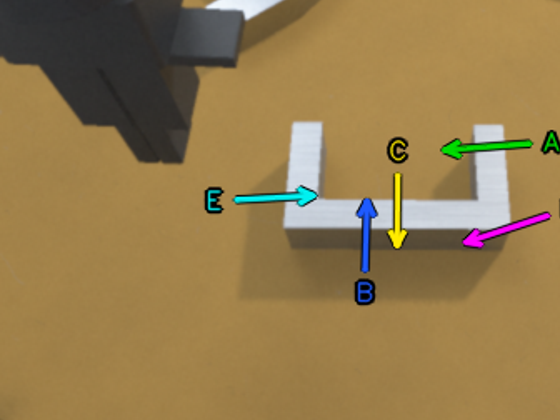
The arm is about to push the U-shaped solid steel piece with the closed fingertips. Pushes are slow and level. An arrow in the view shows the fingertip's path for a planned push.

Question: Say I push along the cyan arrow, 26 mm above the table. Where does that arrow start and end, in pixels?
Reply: From [236, 199] to [313, 195]

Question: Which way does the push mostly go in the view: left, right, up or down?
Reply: right

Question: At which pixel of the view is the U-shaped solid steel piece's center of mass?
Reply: [397, 201]

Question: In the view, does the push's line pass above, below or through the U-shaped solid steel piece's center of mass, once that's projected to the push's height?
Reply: Through it

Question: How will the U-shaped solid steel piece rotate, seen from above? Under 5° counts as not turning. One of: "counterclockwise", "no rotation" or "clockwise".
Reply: no rotation
